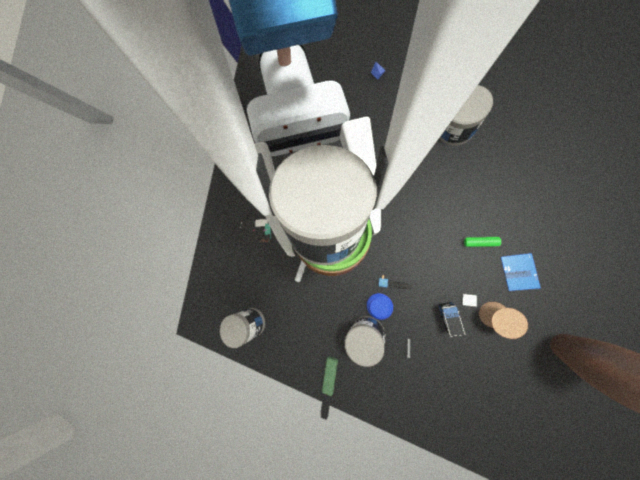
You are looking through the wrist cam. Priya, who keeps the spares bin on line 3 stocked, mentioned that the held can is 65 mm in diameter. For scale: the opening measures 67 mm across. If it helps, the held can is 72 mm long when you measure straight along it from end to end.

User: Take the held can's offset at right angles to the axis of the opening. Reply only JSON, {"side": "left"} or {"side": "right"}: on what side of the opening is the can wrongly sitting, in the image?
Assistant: {"side": "left"}
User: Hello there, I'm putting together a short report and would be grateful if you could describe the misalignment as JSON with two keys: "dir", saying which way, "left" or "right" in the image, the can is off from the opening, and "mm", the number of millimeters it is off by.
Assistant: {"dir": "left", "mm": 6.0}
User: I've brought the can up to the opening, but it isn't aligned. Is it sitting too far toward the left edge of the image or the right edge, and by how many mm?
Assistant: The left edge, 6.0 mm
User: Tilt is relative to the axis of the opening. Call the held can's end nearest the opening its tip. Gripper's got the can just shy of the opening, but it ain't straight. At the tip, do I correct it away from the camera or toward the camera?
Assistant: Away
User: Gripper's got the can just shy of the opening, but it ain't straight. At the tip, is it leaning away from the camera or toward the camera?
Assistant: Toward
